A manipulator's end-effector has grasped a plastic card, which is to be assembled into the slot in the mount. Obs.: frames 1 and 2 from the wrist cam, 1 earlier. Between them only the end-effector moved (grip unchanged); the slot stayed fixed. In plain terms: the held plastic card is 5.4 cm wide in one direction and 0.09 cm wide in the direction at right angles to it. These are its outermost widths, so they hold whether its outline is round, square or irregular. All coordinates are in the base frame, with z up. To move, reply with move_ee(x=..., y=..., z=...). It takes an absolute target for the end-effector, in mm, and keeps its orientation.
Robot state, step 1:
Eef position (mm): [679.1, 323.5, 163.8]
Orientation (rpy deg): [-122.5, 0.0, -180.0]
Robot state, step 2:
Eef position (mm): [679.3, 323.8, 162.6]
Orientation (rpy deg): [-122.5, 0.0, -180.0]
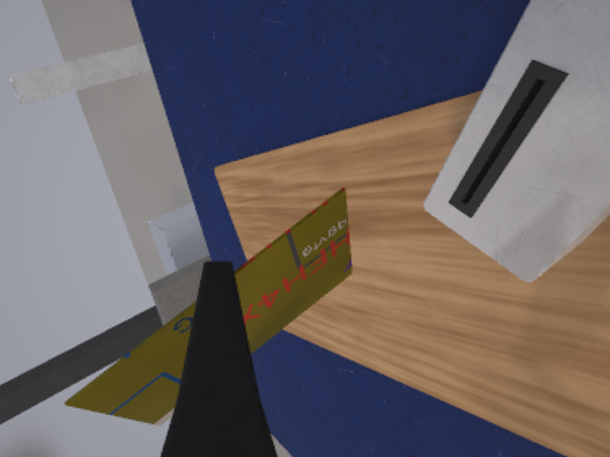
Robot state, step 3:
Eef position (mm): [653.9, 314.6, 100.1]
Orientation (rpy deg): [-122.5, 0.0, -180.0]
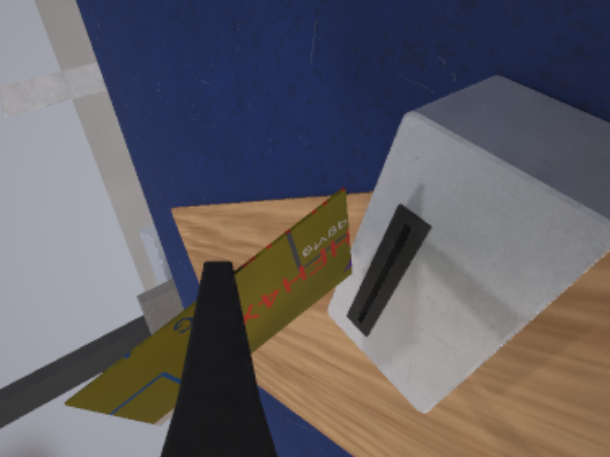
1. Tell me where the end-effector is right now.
[653.9, 314.6, 100.1]

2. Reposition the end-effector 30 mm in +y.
move_ee(x=653.9, y=344.6, z=100.1)

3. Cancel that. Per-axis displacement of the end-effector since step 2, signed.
[-25.4, -9.2, -62.5]

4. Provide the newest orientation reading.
[-122.5, 0.0, -180.0]
